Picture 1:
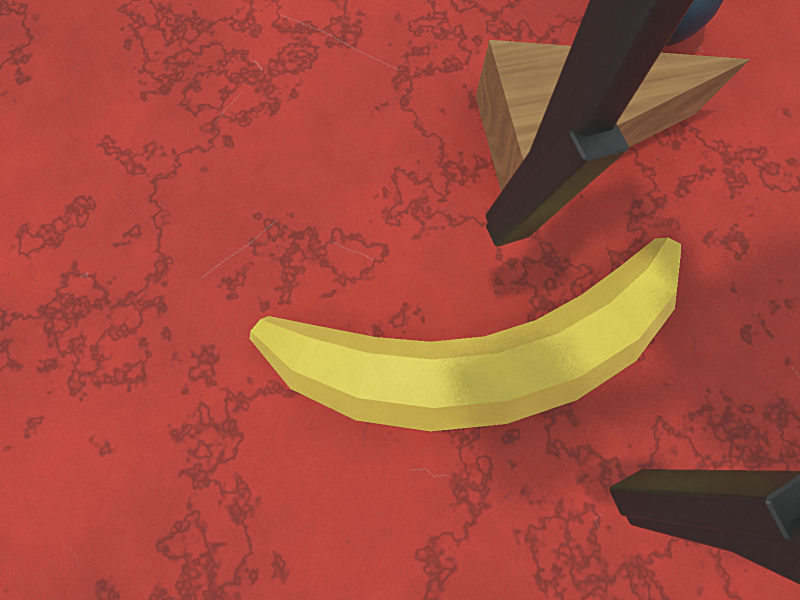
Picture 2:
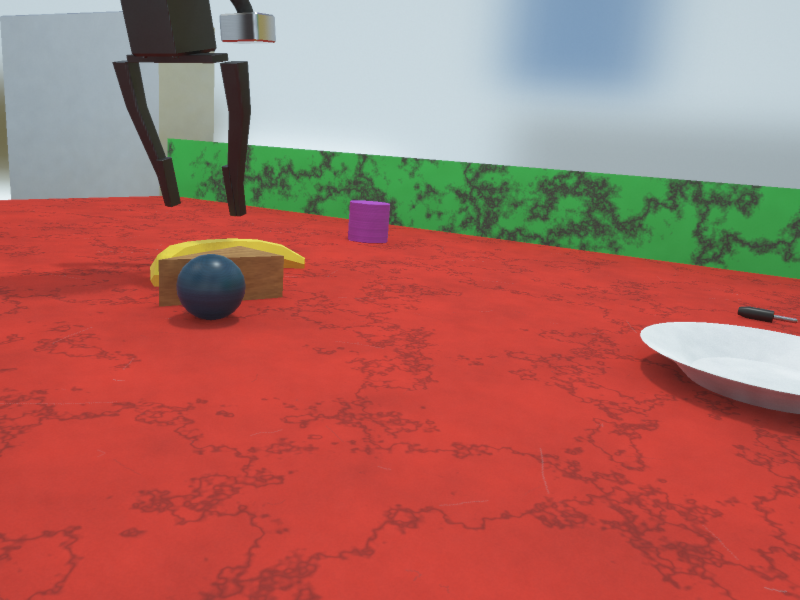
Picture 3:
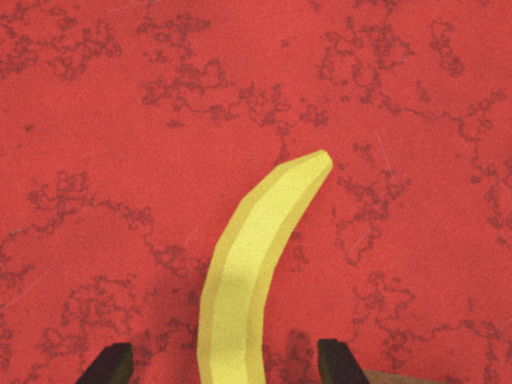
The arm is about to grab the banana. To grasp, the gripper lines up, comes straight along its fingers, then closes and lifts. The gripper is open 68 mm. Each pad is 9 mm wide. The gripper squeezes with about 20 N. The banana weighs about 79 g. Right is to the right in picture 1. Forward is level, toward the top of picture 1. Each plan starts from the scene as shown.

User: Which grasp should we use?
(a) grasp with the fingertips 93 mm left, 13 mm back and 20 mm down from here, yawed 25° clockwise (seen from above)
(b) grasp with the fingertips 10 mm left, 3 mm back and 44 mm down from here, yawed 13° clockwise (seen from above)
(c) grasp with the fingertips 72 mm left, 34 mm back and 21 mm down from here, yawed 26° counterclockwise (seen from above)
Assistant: (b)

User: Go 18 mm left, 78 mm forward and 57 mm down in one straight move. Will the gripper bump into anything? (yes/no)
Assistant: yes

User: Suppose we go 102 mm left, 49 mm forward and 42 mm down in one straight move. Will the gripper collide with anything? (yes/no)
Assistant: yes
